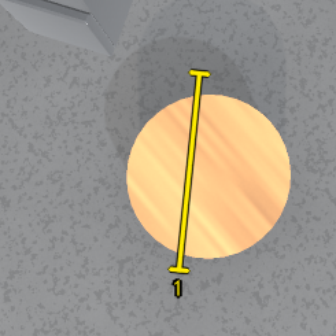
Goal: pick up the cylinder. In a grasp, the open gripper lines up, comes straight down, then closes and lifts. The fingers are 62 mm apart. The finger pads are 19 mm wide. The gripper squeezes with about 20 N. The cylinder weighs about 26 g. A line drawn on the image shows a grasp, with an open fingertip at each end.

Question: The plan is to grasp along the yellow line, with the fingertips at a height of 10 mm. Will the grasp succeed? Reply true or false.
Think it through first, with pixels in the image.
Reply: Open fingertips: (179, 269) and (199, 73)
Way in: clear.
The fingers overlap it by 15 mm from their tips.
Width at the pads: 46 mm
Once gripped, the pads press on it head-on.
Weight: about 26 g
Center of mass: (211, 178), 7 mm horizontally from the middle of where it's gripped
The pads can hold that.
Answer: true
